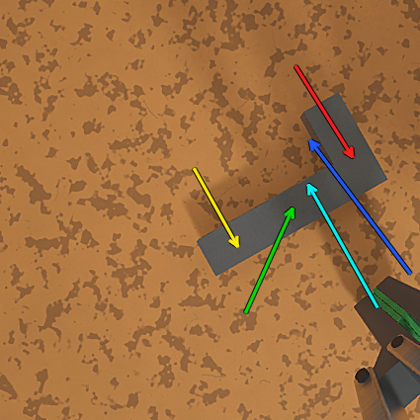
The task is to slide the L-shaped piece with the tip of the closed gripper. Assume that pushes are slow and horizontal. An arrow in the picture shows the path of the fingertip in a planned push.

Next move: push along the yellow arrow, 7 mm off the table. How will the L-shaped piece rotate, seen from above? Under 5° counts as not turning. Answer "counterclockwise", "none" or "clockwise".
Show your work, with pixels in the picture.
The push goes from (194, 169) to (237, 245).
In the picture, it goes mostly down.
The center of mass is at (300, 191).
The push's line passes left of the center of mass.
Pushing down, left of the center of mass, turns it counterclockwise.
Answer: counterclockwise
